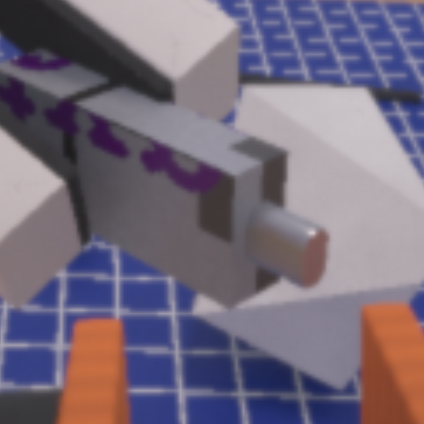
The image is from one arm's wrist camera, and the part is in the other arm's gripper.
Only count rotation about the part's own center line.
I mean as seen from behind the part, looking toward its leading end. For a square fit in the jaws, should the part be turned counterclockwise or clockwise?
Clockwise

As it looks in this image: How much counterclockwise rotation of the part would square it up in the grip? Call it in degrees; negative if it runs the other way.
25

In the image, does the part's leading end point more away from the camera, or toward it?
Toward

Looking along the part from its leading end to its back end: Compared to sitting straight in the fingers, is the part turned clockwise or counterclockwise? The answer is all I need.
Clockwise
